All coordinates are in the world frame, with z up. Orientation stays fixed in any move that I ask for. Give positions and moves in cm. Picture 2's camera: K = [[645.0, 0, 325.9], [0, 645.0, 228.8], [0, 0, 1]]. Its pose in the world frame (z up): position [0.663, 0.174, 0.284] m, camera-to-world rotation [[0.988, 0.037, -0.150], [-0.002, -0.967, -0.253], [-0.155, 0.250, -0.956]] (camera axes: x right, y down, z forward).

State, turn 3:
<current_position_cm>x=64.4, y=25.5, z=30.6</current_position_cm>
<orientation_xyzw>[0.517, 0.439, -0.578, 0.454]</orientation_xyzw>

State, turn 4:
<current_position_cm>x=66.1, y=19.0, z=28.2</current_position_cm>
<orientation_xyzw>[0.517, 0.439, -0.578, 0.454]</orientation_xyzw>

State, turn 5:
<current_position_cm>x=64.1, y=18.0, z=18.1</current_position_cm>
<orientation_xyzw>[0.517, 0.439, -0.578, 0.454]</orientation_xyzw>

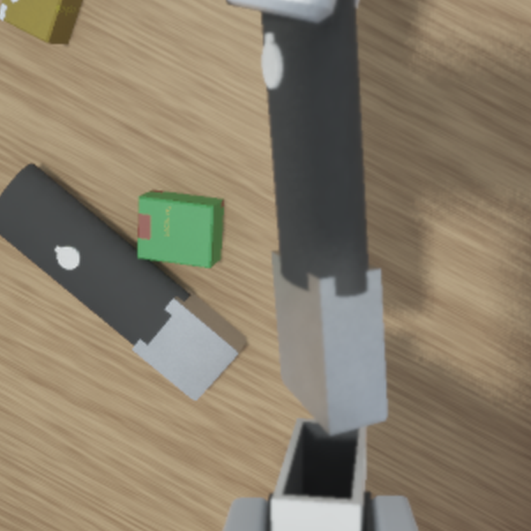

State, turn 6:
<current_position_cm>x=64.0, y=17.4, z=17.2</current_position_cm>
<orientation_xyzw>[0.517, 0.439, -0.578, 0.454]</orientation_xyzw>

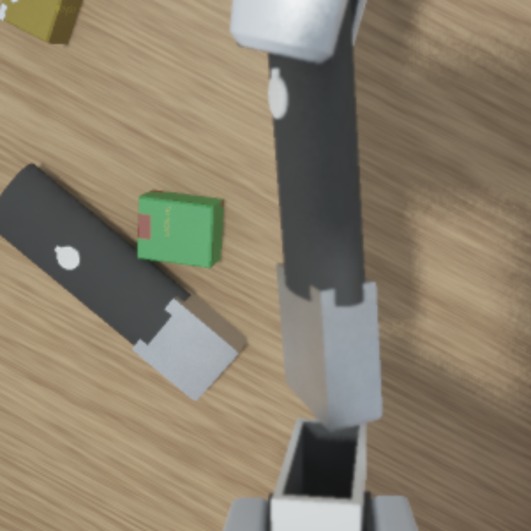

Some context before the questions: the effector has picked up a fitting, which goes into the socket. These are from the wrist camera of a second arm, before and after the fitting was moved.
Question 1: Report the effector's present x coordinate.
64.0 cm
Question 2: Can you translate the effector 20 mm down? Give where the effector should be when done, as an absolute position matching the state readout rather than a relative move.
x=64.0, y=17.4, z=15.2
